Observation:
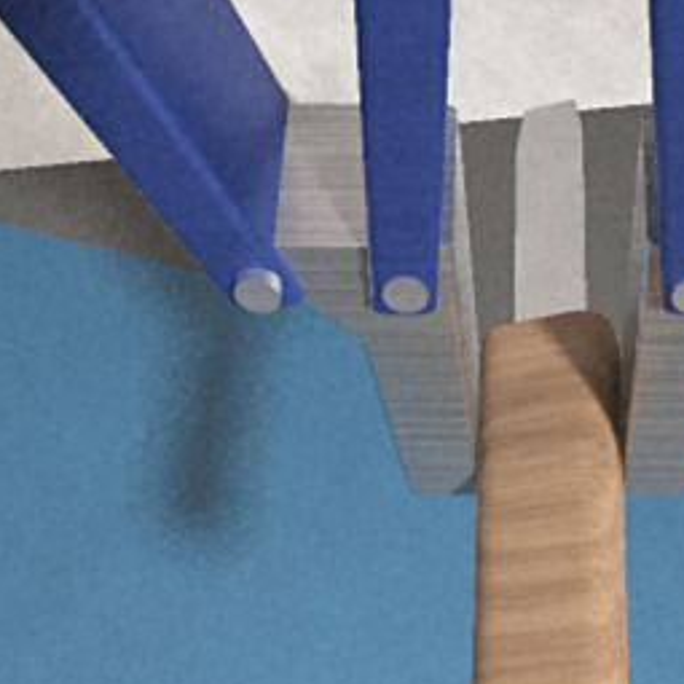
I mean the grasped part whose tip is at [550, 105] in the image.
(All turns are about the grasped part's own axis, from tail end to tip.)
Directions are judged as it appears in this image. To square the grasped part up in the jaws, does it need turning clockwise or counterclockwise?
Clockwise
